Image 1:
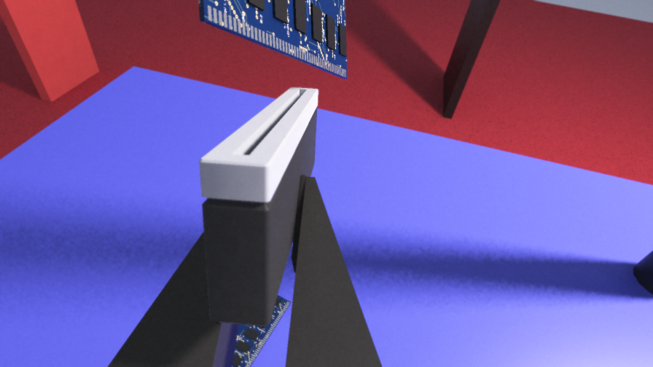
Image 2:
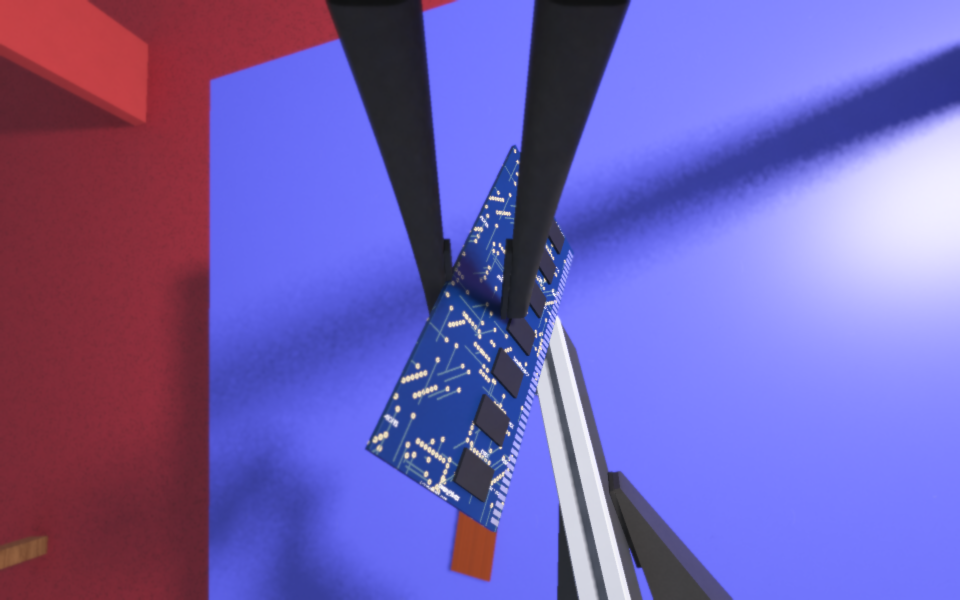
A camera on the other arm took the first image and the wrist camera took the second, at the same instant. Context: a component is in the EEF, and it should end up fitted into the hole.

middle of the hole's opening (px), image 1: [284, 108]
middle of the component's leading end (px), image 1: [297, 59]
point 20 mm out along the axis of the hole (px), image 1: [286, 39]
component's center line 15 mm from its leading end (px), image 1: [295, 17]
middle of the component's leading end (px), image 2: [541, 365]
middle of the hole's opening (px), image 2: [572, 468]
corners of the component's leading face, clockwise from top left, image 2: [569, 259], [572, 258], [499, 522], [494, 520]
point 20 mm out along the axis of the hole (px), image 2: [555, 456]
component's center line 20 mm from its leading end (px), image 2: [511, 327]
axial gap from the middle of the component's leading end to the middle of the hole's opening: 13.1 mm
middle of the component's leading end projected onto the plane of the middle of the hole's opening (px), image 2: [552, 379]
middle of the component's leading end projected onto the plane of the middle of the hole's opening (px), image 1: [296, 95]
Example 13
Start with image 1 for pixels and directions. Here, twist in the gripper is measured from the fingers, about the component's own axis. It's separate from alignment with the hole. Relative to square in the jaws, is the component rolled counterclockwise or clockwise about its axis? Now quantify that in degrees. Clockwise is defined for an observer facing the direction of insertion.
22° clockwise
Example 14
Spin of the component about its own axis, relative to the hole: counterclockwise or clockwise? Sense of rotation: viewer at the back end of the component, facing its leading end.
clockwise
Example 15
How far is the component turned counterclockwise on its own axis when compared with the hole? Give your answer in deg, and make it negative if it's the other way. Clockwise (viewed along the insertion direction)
-21
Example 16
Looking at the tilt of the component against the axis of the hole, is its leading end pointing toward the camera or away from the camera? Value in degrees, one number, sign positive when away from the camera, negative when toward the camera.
-16
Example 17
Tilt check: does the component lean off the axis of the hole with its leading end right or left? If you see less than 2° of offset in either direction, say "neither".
right
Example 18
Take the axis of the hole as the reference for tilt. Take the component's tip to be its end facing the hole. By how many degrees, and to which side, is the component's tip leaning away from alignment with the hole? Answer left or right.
4 degrees, right
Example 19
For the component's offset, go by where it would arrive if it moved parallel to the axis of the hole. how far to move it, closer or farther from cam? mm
closer, 29.0 mm
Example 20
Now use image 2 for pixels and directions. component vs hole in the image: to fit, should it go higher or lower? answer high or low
low
